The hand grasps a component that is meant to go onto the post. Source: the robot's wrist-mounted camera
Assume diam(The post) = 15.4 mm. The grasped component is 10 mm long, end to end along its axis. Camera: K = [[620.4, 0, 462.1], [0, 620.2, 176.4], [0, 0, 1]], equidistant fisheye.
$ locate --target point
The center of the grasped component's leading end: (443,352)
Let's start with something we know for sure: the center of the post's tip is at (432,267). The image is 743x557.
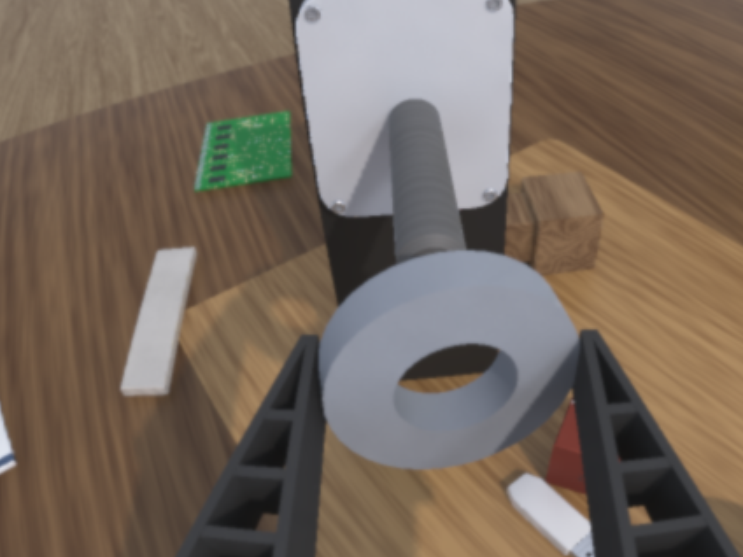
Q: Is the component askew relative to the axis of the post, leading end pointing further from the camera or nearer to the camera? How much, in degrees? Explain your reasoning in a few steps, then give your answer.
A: If it were straight, the component would be seen about 51° from end-on
It's seen about 46° from end-on
Its rear end leans 51 - 46 = 5° nearer to the camera, so its leading end points further from the camera
Answer: 5° further
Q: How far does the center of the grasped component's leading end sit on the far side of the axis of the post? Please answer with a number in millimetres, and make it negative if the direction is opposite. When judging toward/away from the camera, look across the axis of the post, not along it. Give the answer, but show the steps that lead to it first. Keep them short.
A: Leading end at (443,352), post at (432,267)
Gap along the axis ≈ 23.4 mm
Pushed straight on, it lands at (432,267)
Its miss has a component of 0.6 px nearer to the camera
Scale that way ≈ 3.41 px/mm
Offset = 0.6 / 3.41 = 0.2 mm
Answer: -0.2
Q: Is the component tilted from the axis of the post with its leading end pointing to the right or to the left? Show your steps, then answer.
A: Leading end at (443,352)
10 mm back along its center line: (457,390)
If it were straight, that would be at (449,395)
The difference has a component of 7.9 px to the right
At about 5.75 px/mm, that's 7.9 / 5.75 = 1.4 mm
Its rear end leans asin(1.4 / 10) = 8° that way, so its leading end points to the left
Answer: Left
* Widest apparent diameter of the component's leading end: 248 px
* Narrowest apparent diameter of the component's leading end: 173 px
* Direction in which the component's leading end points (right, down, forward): [-0.25, -0.46, 0.85]
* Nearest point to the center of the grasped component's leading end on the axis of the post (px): (444,352)
